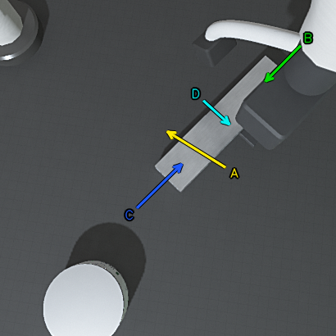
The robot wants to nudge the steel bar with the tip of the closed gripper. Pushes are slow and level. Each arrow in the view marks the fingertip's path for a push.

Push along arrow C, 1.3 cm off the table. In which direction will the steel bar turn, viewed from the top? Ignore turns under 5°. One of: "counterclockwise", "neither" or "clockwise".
neither
